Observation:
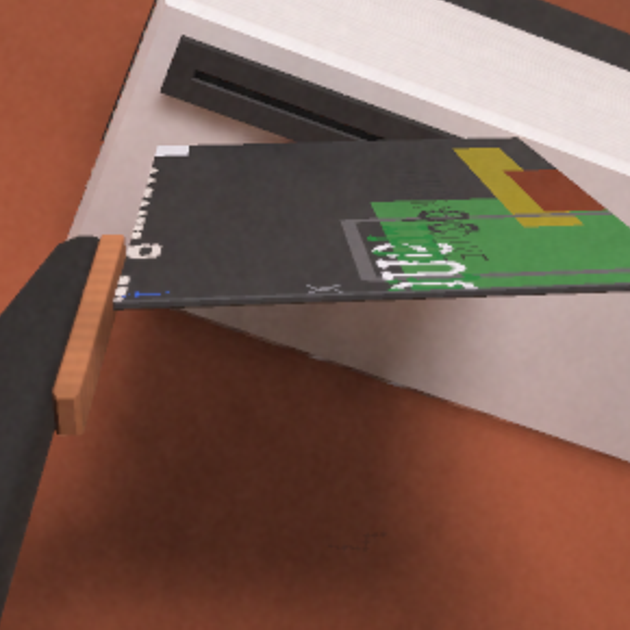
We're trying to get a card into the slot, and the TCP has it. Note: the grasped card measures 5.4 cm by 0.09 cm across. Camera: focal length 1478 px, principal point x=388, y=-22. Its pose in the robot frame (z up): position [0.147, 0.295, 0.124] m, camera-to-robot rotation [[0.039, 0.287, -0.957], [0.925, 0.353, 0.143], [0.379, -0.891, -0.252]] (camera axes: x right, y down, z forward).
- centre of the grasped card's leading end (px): x=340, y=144
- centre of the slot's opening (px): x=358, y=134
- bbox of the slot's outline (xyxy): [200, 74, 511, 192]
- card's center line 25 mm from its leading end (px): x=354, y=174
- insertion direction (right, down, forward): [-0.04, -0.29, 0.96]
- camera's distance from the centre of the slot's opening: 23.4 cm
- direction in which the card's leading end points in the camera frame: [-0.11, -0.05, 0.99]
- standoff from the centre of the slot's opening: 11 mm
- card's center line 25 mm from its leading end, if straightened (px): x=341, y=218
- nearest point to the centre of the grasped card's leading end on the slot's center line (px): x=359, y=161
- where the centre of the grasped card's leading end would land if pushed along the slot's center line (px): x=339, y=117
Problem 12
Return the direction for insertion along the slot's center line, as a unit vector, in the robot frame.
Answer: [-1.00, 0.00, 0.00]
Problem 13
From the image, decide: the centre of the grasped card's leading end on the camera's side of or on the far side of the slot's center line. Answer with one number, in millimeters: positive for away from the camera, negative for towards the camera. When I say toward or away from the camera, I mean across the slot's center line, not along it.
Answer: -3
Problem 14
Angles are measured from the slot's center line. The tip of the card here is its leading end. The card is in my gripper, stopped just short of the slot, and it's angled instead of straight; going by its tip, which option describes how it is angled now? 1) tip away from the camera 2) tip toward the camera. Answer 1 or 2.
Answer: 1
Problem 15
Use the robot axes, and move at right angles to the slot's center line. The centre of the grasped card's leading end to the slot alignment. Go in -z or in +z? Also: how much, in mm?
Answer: 2 mm -z
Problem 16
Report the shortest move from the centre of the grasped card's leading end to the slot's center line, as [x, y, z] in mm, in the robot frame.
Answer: [0.0, 3.7, -1.5]
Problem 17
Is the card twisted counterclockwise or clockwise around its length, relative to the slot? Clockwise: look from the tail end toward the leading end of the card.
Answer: counterclockwise
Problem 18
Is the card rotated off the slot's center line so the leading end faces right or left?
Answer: left
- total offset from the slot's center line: 4 mm
